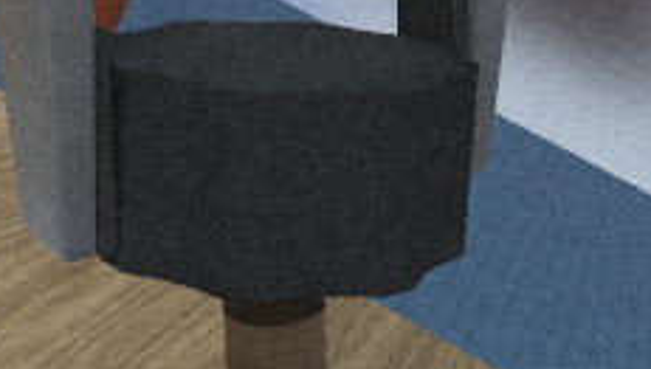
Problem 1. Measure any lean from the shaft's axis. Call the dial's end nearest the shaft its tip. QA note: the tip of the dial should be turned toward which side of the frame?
Right

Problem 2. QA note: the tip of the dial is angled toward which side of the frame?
Left

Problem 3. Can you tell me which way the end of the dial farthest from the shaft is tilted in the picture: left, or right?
Right

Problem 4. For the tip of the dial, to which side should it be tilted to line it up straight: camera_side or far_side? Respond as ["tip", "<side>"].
["tip", "far_side"]

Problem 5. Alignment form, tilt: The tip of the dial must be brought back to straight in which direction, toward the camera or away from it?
The tip must be brought back 3° away from the camera.

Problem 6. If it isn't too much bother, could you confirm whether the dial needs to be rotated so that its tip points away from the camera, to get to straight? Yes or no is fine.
Yes
